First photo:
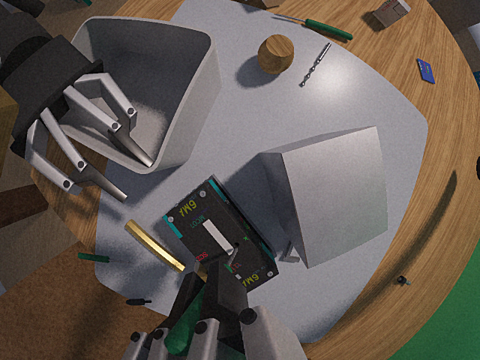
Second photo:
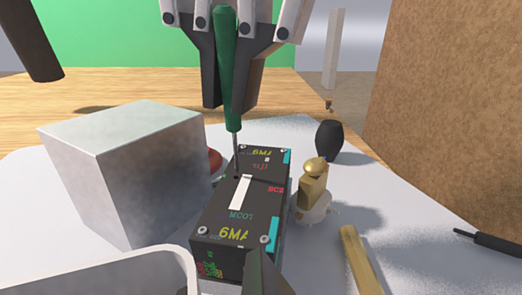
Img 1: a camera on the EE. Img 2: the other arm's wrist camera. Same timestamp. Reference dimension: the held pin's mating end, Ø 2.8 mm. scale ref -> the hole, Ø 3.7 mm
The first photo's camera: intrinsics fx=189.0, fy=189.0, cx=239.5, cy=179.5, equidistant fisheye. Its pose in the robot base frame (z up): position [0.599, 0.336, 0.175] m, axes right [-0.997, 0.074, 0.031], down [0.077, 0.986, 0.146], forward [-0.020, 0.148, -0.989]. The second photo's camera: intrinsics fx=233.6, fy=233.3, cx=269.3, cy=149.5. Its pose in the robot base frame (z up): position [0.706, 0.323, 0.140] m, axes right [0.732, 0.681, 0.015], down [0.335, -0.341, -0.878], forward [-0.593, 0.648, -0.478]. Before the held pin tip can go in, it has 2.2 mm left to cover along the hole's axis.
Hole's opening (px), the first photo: (236, 244)
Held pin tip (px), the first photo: (237, 248)
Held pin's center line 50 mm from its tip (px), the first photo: (218, 281)
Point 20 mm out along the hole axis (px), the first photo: (235, 257)
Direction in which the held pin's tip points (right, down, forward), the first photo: [0.17, 0.01, 0.99]
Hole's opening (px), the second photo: (236, 177)
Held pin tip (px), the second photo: (237, 173)
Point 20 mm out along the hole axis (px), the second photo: (233, 152)
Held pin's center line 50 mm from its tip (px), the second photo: (232, 109)
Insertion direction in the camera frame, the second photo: [0.00, 0.84, 0.55]
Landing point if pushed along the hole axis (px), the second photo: (237, 175)
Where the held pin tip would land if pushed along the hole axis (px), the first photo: (237, 246)
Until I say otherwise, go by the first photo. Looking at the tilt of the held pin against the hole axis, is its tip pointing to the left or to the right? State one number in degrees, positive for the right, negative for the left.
9
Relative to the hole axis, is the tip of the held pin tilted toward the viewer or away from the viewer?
Away
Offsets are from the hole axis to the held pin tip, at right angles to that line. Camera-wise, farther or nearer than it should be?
Farther
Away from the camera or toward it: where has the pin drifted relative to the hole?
Away from it
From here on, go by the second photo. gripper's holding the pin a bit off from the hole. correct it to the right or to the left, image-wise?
to the left
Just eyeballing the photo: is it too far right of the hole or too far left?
It's too far right.
